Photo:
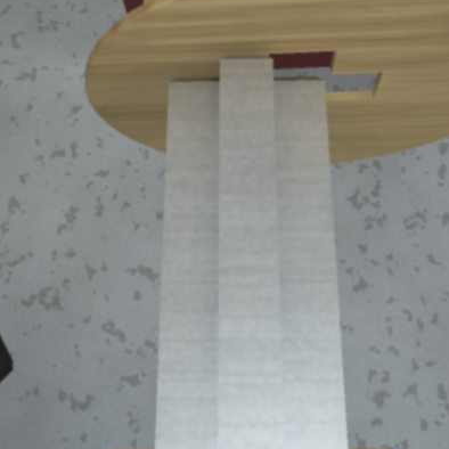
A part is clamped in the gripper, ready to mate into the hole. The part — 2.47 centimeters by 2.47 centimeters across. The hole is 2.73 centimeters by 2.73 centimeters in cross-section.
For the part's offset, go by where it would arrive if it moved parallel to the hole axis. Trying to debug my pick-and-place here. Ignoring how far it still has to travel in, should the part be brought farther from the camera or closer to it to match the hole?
Farther

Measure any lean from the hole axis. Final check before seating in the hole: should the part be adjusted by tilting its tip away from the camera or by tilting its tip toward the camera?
It should be adjusted by tilting its tip 3° away from the camera.

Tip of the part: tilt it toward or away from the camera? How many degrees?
Away, 3°

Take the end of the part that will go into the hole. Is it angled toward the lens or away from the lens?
Toward the lens

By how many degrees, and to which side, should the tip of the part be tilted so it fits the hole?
2° to the left

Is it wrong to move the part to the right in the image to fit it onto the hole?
No

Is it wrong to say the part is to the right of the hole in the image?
Yes
